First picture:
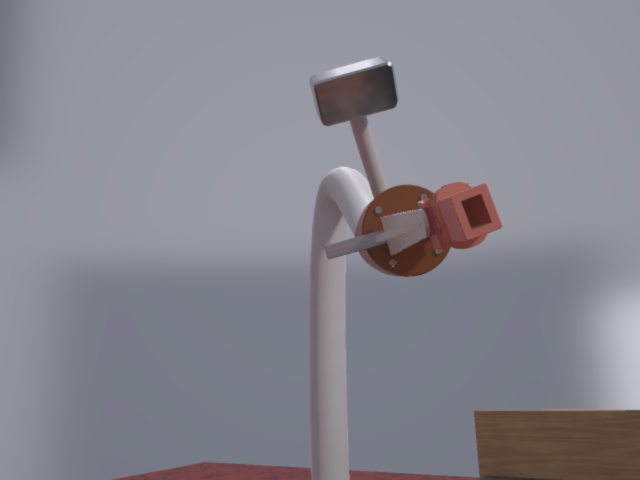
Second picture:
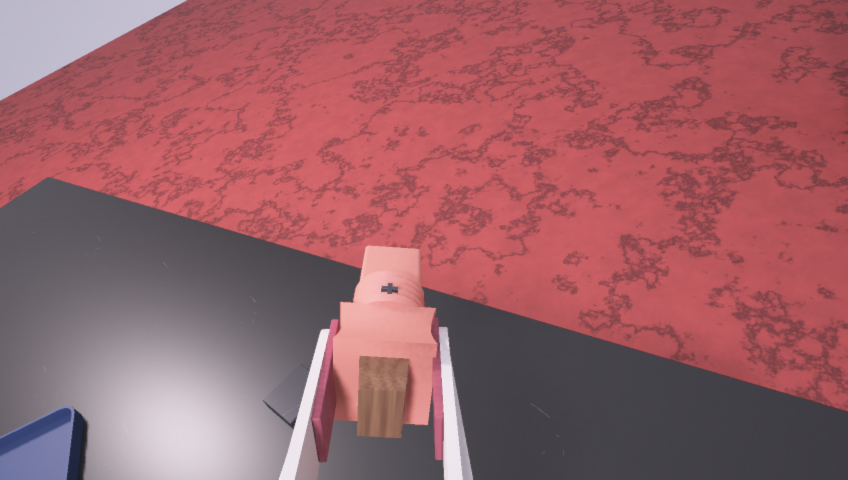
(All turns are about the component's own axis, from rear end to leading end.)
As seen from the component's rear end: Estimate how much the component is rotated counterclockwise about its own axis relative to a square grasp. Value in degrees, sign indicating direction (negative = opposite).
-5
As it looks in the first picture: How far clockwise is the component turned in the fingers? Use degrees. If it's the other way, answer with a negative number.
-5
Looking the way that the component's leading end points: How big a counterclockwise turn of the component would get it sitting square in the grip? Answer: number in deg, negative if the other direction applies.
5
